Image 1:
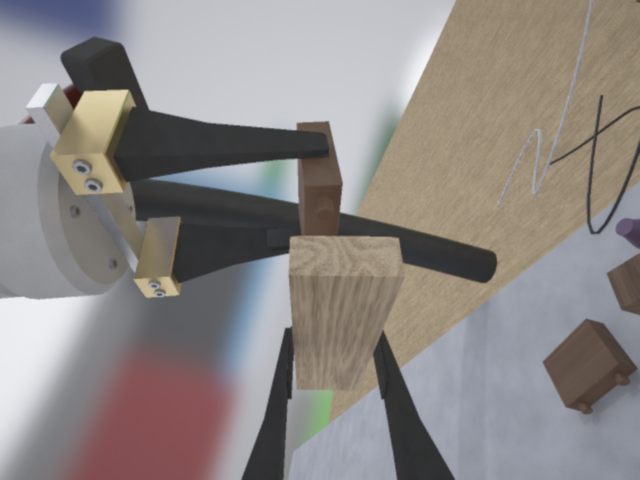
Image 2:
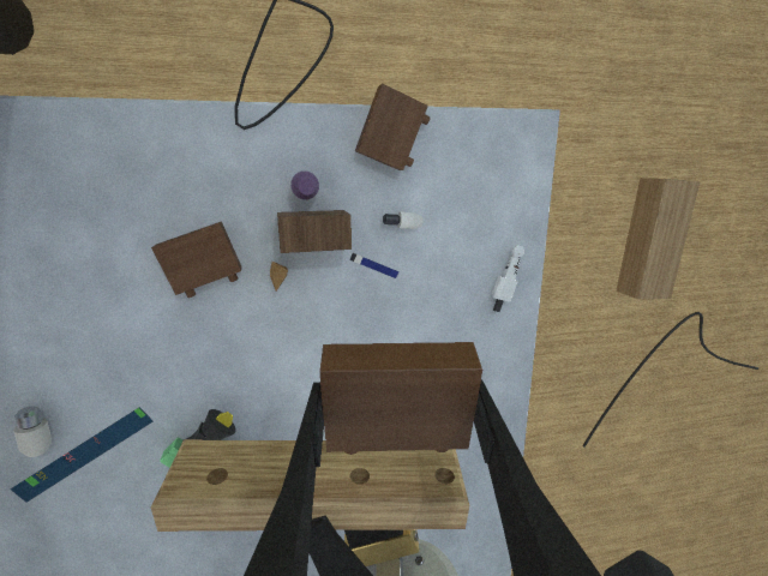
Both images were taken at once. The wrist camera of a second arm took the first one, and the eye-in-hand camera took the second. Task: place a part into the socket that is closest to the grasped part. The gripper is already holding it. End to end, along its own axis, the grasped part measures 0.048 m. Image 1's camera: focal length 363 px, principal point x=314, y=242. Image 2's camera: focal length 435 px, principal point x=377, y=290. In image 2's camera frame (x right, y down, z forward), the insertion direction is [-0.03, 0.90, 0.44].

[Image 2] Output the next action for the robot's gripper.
Swing the part's back end 6° away from the camera, pivoting on its leading end. Shift the part 3 mm right and 1 mm away from the camera. Then guide it straight in.
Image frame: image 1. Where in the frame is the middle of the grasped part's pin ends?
x=323, y=244
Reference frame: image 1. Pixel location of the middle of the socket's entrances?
x=326, y=274
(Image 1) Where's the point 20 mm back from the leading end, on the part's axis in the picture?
x=318, y=209
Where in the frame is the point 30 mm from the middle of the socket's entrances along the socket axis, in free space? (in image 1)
x=324, y=214
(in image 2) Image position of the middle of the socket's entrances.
x=402, y=475
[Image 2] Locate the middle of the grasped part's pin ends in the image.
x=396, y=447
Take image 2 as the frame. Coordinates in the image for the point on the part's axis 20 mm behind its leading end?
x=397, y=412
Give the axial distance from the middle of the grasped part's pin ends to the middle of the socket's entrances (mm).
17
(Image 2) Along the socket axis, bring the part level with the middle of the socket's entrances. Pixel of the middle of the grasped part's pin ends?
x=394, y=477
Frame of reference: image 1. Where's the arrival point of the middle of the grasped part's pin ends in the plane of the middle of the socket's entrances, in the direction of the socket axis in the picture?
x=324, y=279
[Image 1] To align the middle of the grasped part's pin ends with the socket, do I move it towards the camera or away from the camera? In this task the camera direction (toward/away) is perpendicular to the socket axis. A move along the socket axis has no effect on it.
Towards
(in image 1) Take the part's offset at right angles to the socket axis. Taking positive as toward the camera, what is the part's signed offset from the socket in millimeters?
-4 mm
